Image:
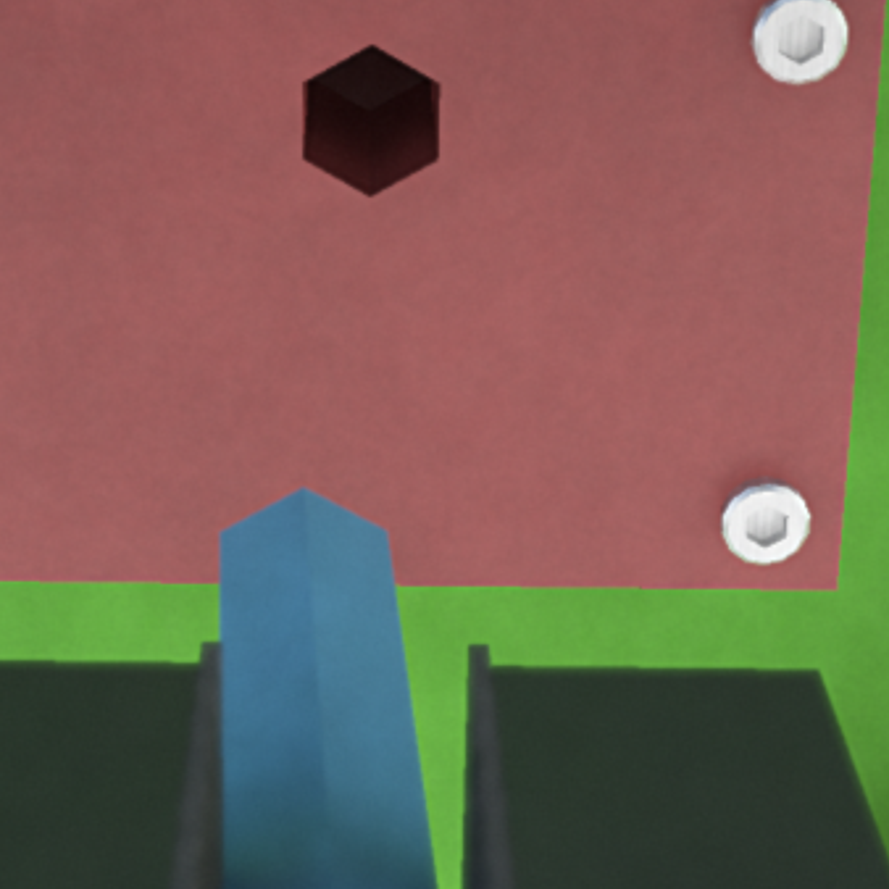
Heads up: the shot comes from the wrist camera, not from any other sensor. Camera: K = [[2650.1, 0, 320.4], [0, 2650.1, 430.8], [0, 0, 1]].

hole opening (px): [371, 121]
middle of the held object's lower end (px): [303, 575]
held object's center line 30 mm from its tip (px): [324, 887]
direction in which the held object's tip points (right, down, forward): [-0.03, -0.37, 0.93]
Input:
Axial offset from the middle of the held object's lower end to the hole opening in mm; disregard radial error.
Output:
Hard to tell from nearly end-on: about 34 to 52 mm. A side view would help.
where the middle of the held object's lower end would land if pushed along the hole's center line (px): [316, 303]
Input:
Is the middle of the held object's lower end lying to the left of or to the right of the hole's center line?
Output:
left
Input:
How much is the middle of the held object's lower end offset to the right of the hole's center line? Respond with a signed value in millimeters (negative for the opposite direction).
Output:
-3.4
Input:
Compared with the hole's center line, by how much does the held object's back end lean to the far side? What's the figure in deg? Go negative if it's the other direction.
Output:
1
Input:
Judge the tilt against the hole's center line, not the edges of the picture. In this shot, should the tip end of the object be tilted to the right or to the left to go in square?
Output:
It should be tilted to the right.
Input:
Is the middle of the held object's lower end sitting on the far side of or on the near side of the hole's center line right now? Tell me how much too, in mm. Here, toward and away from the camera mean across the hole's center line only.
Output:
far side, 12.5 mm
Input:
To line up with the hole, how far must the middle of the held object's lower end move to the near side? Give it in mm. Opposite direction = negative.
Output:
12.5
